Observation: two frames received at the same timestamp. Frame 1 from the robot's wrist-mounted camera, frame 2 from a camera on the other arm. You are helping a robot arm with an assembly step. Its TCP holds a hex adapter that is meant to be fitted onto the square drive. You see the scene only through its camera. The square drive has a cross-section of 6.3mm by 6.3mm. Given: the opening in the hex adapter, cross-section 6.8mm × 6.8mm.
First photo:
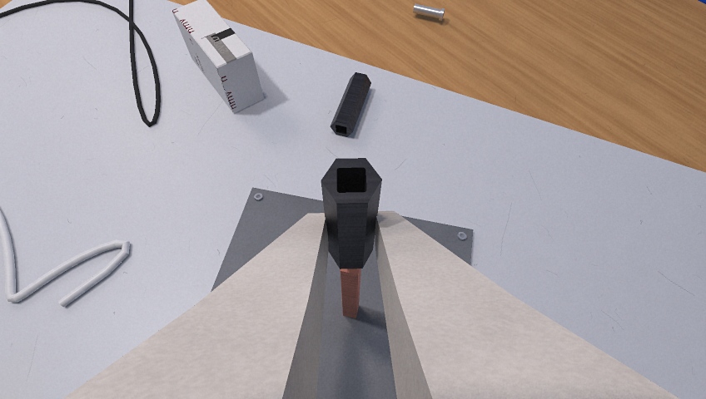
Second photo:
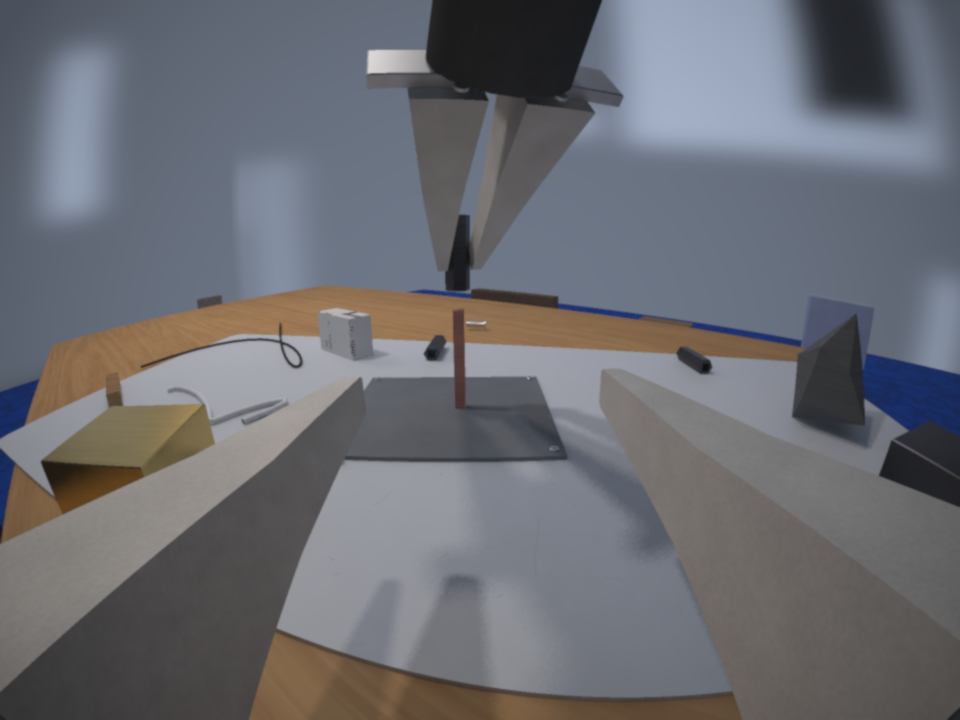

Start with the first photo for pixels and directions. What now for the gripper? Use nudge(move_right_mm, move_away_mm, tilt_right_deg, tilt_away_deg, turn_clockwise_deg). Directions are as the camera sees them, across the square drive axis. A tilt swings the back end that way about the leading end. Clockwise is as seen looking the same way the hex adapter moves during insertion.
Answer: nudge(0.1, -0.1, 0, 0, 14)
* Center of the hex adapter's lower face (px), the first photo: [350, 250]
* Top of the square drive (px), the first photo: [351, 263]
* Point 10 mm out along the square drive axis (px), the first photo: [351, 252]
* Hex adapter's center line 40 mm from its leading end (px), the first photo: [351, 183]
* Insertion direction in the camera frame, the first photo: [-0.01, 0.50, 0.87]
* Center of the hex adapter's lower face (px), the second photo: [457, 290]
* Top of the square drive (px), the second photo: [458, 309]
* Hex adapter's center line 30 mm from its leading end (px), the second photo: [457, 235]
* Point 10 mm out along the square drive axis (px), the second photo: [458, 291]
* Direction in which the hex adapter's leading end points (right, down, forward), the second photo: [0.00, 0.96, 0.29]
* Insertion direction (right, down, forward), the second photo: [0.00, 0.96, 0.29]
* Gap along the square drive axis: 10.9 mm
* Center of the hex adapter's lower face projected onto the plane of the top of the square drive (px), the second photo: [458, 309]
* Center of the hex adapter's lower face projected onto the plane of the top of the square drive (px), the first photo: [350, 263]
